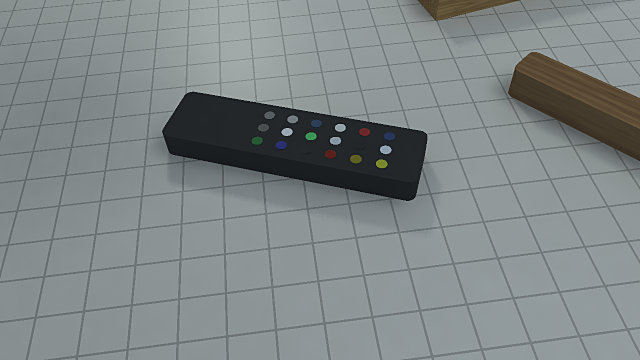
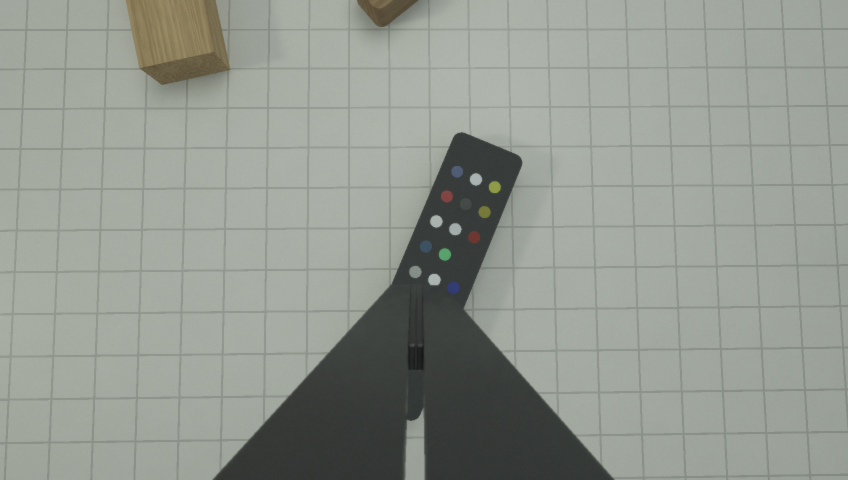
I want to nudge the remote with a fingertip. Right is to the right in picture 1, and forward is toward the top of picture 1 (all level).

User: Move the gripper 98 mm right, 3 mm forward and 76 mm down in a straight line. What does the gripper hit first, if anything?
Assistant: Nothing
